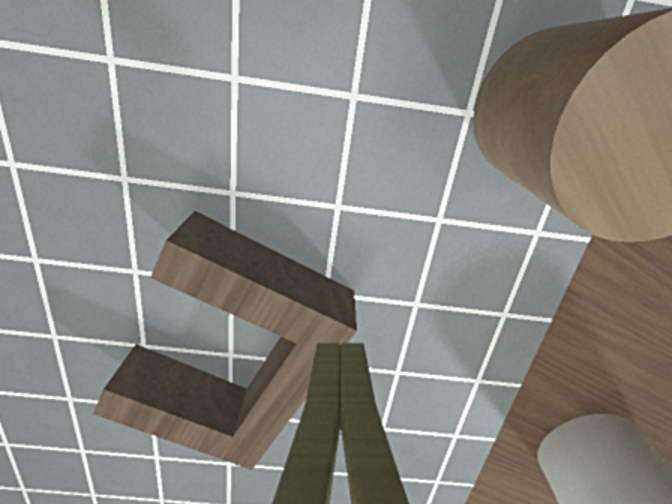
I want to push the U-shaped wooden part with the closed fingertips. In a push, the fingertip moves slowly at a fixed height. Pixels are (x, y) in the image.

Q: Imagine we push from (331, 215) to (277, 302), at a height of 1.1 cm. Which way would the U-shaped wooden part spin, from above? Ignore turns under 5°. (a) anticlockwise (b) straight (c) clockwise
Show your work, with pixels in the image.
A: In the image, it goes mostly down.
The center of mass is at (243, 358). Projected to the push's height, it's at (246, 350).
The push's line passes through the center of mass.
Pushing down, through the center of mass, slides it with almost no turn.
Answer: b
